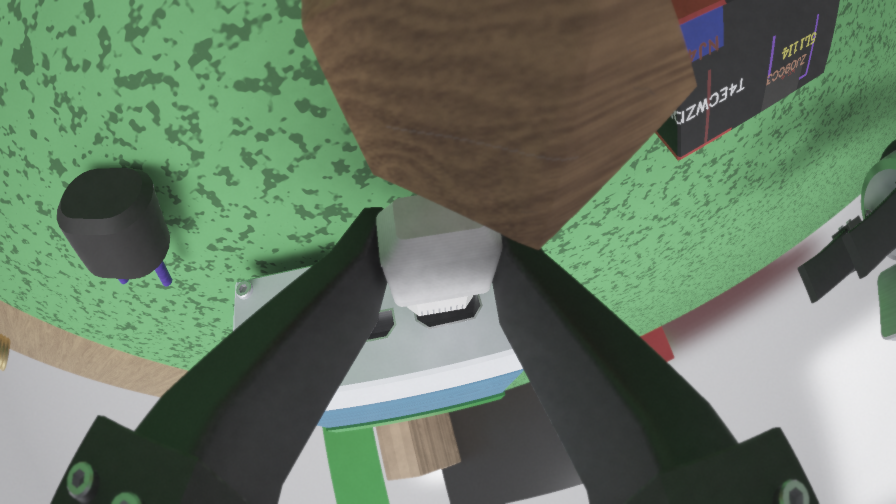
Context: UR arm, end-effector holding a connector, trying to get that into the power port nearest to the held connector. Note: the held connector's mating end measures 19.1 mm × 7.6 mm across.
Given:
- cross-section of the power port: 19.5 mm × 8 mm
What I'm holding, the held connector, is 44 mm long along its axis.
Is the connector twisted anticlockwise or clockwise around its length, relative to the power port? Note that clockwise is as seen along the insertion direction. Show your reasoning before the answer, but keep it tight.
Across its leading end, its midline runs from (407, 305) to (472, 294)
Matched to the power port, that would run from (407, 307) to (471, 293)
So it's rolled about 3° clockwise
Final answer: clockwise
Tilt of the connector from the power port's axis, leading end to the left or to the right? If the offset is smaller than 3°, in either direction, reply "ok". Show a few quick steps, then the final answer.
Leading end at (439, 300)
30 mm back along its center line: (438, 250)
If it were straight, that would be at (436, 243)
The difference has a component of 2.3 px to the right
At about 4.72 px/mm, that's 2.3 / 4.72 = 0.5 mm
Its tail end leans asin(0.5 / 30) = 1° that way, so its leading end points to the left
Final answer: ok
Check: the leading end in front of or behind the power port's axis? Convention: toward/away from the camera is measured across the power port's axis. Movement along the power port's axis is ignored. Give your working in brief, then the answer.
Leading end at (439, 300), power port at (448, 310)
Gap along the axis ≈ 4.7 mm
Pushed straight in, it lands at (440, 306)
Its miss has a component of 4.0 px away from the viewer
Scale that way ≈ 3.06 px/mm
Offset = 4.0 / 3.06 = 1.3 mm
Final answer: behind
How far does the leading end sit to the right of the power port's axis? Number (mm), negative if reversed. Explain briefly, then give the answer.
Leading end at (439, 300), power port at (448, 310)
Gap along the axis ≈ 4.7 mm
Pushed straight in, it lands at (440, 306)
Its miss has a component of 8.0 px to the left
Scale that way ≈ 3.32 px/mm
Offset = 8.0 / 3.32 = 2.4 mm
Final answer: -2.4
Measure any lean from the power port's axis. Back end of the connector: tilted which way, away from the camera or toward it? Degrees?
Toward the camera, 3°
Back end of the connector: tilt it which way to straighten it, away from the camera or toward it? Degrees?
Away from the camera, 3°
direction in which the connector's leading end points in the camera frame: [-0.02, 0.48, 0.88]
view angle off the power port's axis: 22°
